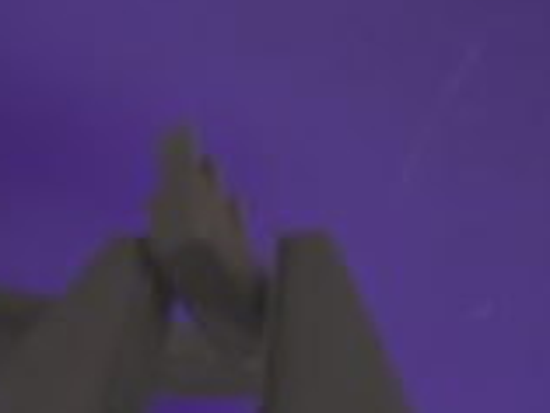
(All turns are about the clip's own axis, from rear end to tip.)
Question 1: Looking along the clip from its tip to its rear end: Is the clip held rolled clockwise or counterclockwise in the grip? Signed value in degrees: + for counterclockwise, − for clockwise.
-26
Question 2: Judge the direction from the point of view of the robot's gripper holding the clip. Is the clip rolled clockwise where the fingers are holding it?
no
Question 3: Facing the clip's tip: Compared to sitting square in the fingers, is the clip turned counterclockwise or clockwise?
clockwise
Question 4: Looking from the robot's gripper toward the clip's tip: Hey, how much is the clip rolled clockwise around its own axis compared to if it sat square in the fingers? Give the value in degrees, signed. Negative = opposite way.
-26
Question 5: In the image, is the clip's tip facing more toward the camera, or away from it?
away
